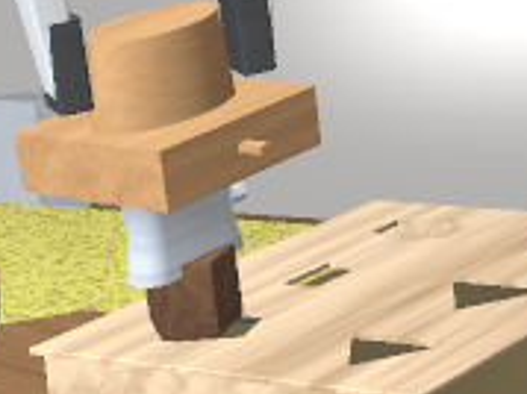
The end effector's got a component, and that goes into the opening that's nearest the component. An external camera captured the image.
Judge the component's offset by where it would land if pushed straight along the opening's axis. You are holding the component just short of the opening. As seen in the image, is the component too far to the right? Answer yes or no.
No

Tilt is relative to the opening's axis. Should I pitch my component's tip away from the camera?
No.

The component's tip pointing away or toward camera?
away

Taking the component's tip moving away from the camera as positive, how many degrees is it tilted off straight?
4.5°

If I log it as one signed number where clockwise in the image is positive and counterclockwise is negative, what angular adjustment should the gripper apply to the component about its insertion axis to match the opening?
-7.8°

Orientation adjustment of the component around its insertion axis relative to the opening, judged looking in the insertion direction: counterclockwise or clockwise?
counterclockwise

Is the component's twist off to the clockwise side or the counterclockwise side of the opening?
clockwise

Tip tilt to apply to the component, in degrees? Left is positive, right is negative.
+3.1°

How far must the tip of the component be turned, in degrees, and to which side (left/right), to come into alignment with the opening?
3.1 degrees, left

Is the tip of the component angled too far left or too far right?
Too far right
